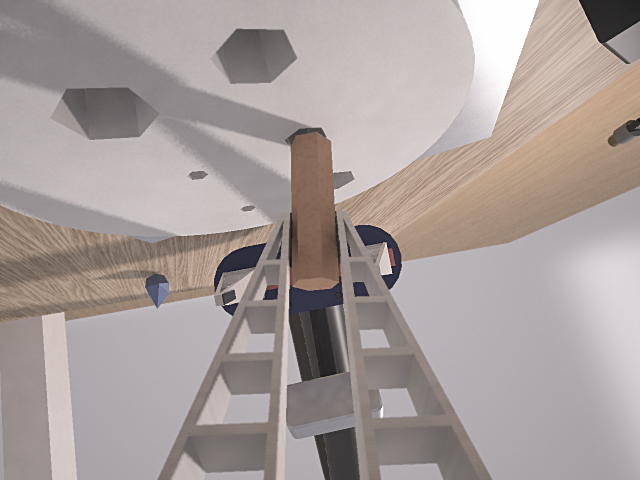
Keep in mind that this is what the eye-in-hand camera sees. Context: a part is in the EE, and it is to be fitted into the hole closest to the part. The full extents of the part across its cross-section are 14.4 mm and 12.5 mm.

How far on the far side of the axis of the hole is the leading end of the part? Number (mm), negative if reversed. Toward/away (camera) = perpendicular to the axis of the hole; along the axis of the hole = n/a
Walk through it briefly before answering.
Tip at (310,144), hole at (305,138)
Gap along the axis ≈ 1.8 mm
Pushed straight in, it lands at (309,139)
Its miss has a component of 2.2 px to the far side
Scale that way ≈ 1.4 px/mm
Offset = 2.2 / 1.4 = 1.6 mm
=> 1.6
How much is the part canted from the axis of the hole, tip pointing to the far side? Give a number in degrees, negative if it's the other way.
8
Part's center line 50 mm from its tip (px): (315,284)
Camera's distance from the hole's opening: 14.8 cm
